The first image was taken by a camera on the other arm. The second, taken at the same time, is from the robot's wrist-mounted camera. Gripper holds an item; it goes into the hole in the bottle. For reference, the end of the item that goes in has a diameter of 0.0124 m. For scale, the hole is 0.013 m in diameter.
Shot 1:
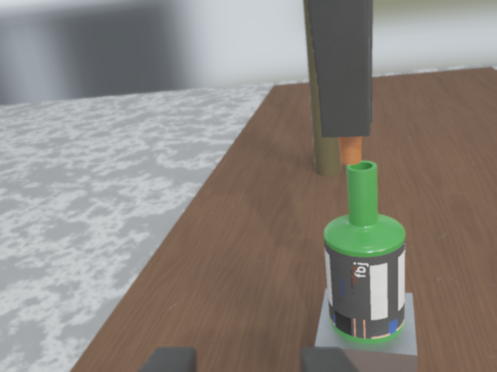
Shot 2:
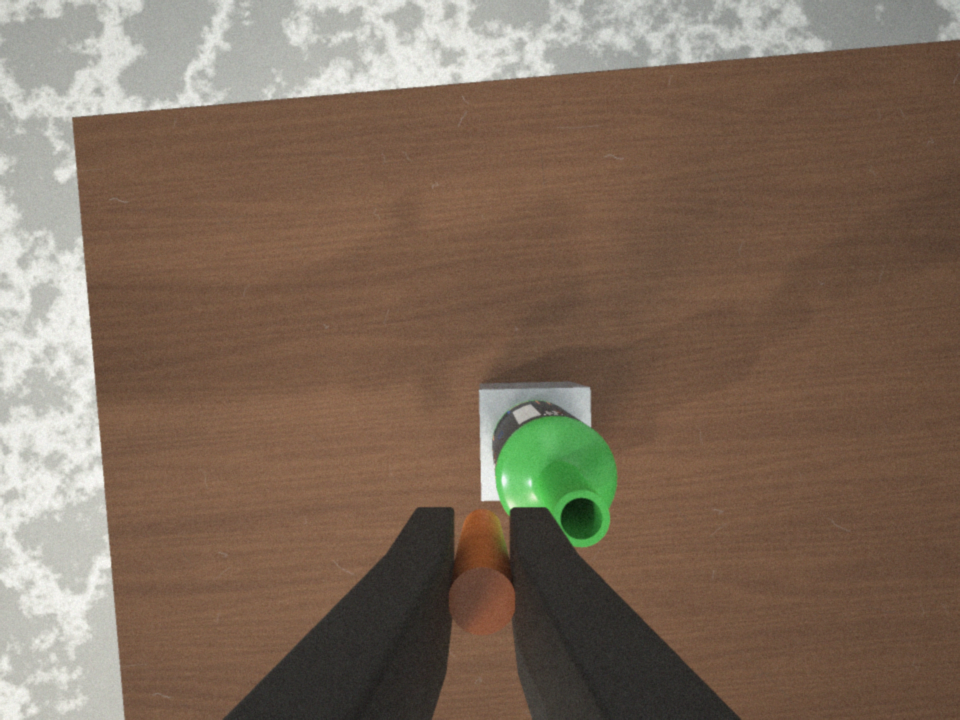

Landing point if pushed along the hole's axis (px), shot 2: (482, 508)
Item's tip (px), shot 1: (350, 161)

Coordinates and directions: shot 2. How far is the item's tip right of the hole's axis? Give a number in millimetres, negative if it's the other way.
-28.5
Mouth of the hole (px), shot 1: (361, 166)
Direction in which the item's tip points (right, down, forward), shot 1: [0.12, 0.91, 0.38]
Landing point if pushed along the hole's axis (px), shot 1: (351, 186)

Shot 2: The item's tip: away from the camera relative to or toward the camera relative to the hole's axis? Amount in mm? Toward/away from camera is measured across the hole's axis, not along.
Toward, 12.1 mm

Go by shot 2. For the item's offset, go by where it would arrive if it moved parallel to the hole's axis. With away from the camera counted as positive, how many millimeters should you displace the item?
12.1 mm
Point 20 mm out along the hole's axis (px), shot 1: (360, 134)
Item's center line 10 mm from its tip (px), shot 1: (350, 143)
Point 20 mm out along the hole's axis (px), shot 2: (598, 547)
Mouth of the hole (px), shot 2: (581, 518)
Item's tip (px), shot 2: (482, 527)
